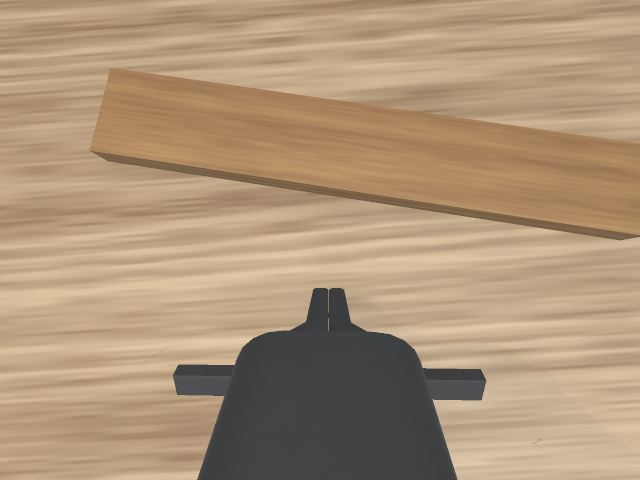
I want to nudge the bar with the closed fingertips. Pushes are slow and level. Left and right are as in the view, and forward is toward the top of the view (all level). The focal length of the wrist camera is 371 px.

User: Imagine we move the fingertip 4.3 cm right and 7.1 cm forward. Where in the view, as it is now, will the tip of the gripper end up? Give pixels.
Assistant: (418, 148)

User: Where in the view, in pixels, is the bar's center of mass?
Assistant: (363, 153)

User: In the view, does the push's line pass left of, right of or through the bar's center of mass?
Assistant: Right of it

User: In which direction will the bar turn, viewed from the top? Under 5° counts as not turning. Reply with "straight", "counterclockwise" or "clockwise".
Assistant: counterclockwise

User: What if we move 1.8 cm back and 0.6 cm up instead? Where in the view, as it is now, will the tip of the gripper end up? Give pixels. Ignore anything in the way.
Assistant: (328, 338)
